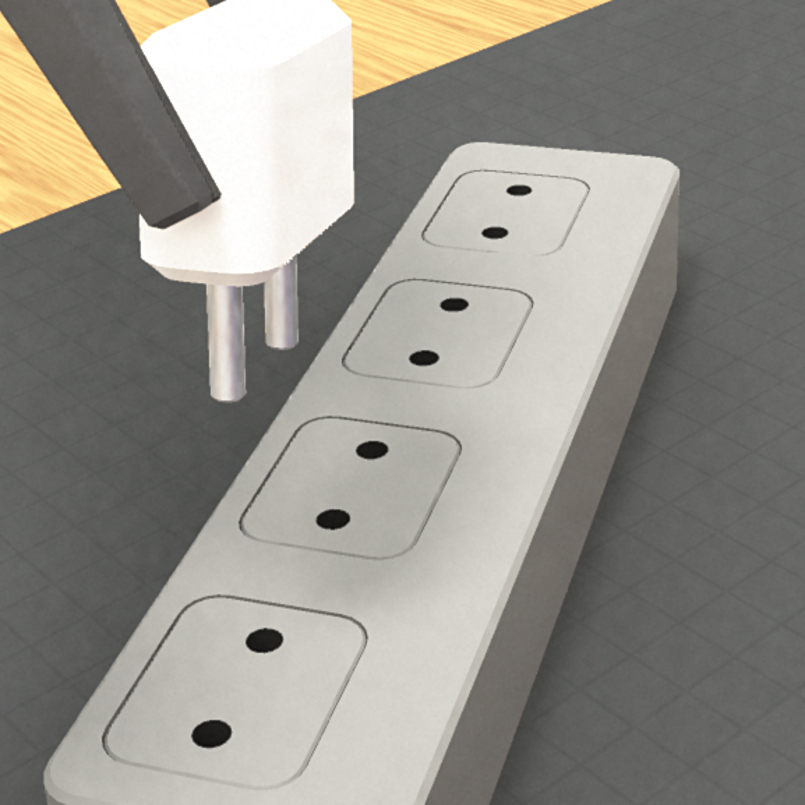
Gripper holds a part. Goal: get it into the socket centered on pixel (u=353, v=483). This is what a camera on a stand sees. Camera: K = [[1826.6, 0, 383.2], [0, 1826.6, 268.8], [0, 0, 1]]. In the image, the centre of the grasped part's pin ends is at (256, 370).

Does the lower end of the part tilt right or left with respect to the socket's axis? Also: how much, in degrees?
Left, 4°
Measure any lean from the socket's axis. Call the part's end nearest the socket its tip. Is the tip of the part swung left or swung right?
It's swung left.
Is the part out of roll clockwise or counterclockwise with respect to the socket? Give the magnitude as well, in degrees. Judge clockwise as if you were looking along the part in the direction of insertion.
Counterclockwise, 1°
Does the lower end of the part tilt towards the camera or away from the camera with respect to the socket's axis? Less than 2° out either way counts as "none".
Towards
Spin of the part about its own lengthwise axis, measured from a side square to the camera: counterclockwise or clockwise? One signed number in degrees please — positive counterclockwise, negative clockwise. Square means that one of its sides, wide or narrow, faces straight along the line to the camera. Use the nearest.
-22
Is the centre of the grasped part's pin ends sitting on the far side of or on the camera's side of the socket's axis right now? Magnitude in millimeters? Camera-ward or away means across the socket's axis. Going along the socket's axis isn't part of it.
Camera's side, 31.7 mm
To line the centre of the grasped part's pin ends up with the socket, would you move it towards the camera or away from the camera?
Away
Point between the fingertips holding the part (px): (256, 169)
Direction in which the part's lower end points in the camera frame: [0.01, 0.95, 0.32]
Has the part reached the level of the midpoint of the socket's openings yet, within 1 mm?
No
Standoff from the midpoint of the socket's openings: 41.7 mm
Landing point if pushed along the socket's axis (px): (281, 622)
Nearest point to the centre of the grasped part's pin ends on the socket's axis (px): (335, 248)
